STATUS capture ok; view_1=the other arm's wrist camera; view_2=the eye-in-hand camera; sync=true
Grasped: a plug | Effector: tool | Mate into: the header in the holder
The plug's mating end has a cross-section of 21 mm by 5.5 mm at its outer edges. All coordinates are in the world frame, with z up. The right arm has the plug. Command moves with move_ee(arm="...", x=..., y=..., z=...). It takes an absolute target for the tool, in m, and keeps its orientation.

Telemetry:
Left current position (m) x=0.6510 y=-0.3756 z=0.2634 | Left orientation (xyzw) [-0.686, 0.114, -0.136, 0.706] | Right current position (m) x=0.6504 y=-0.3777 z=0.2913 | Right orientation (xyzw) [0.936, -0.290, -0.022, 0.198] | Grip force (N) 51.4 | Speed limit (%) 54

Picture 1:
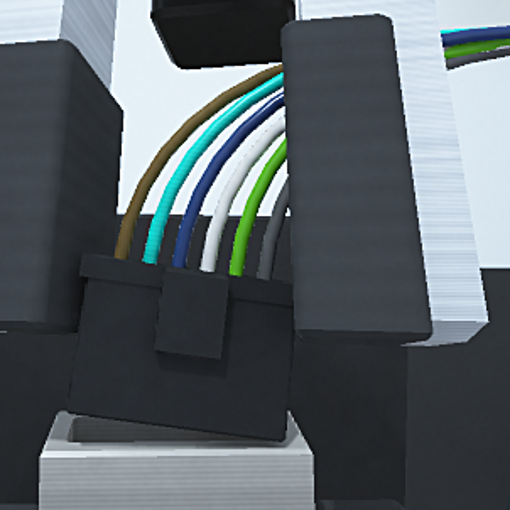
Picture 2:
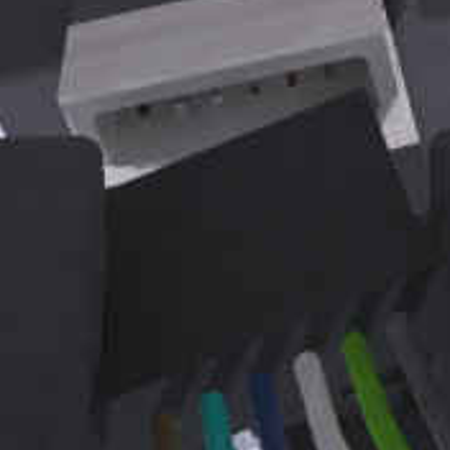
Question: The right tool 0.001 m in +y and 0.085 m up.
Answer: move_ee(arm="right", x=0.6504, y=-0.3767, z=0.3763)
